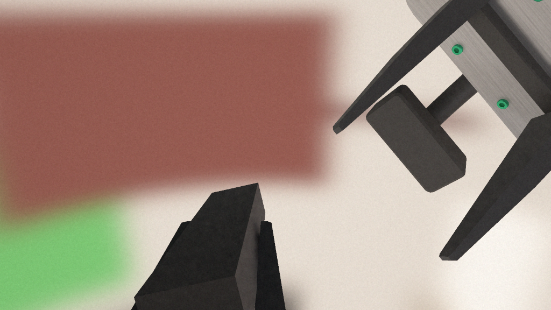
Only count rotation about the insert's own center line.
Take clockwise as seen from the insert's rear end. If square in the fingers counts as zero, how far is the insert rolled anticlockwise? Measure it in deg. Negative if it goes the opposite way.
12.7

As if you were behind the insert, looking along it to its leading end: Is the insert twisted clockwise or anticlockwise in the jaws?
Anticlockwise

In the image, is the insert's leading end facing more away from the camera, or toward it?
Away

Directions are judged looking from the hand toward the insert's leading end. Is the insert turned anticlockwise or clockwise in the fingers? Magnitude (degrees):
12.7° anticlockwise
